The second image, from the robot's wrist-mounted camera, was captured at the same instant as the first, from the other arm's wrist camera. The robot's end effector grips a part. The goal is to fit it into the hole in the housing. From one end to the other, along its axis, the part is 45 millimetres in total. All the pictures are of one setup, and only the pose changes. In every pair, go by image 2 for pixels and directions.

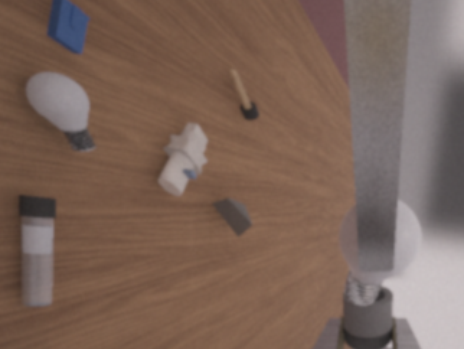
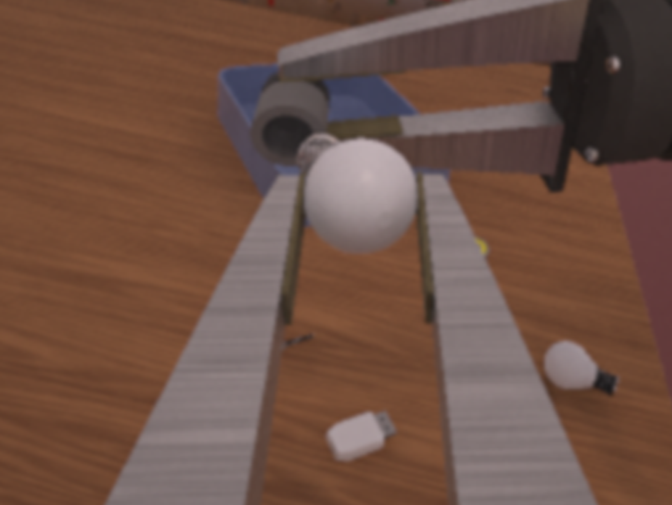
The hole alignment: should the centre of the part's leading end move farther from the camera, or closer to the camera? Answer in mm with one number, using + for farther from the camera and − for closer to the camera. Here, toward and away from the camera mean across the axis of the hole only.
-1.1
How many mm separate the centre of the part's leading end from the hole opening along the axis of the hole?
5.4 mm

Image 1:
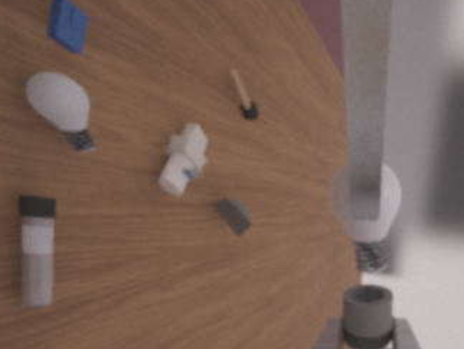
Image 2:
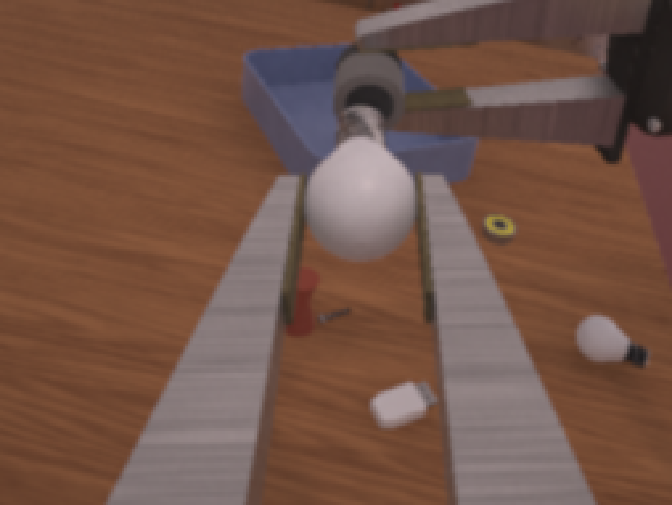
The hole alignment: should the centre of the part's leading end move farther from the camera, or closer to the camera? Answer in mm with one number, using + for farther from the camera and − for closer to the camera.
1.6
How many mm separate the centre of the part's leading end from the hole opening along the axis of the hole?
12.0 mm
